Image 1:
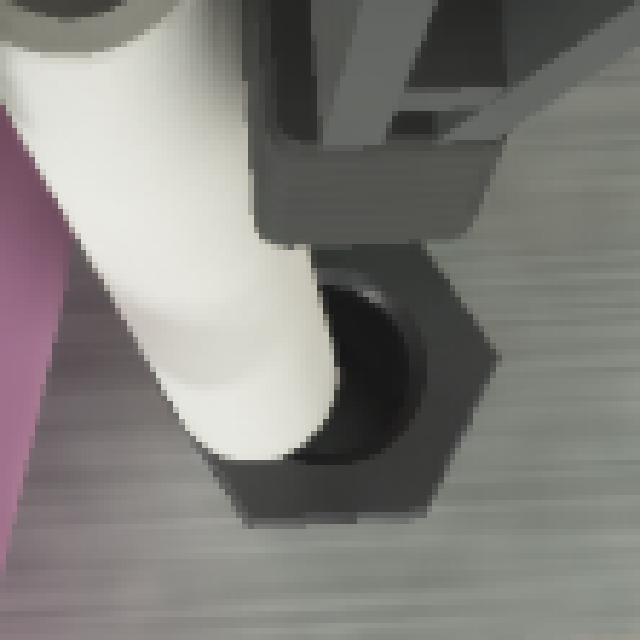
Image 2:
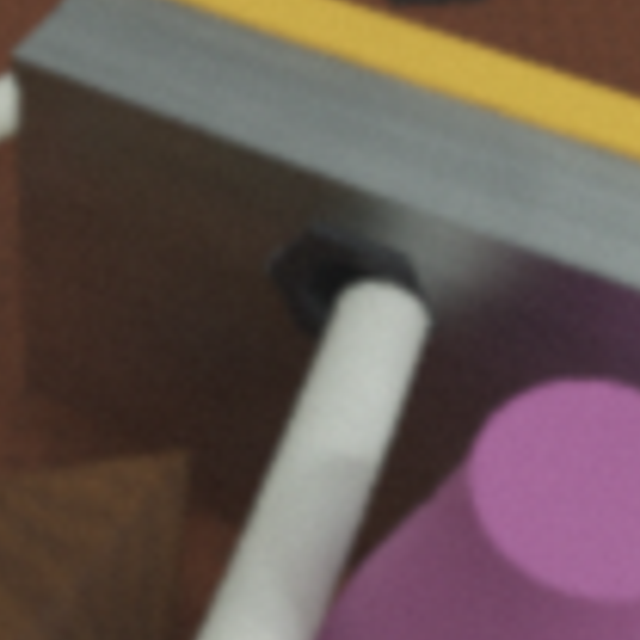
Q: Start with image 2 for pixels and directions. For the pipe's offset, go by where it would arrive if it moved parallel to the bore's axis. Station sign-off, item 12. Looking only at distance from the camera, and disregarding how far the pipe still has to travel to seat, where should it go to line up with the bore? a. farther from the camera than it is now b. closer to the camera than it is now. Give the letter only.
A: a

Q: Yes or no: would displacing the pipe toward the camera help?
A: No

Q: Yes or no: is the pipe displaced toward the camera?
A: Yes

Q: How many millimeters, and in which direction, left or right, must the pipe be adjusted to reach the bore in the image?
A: 6 mm, left

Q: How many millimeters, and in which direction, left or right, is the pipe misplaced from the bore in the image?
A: 6 mm, right

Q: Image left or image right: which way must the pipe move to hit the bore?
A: Image left

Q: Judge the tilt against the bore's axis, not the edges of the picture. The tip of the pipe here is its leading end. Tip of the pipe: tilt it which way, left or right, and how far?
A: 6° to the right

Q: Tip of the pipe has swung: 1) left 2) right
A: 1

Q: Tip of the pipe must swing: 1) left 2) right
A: 2
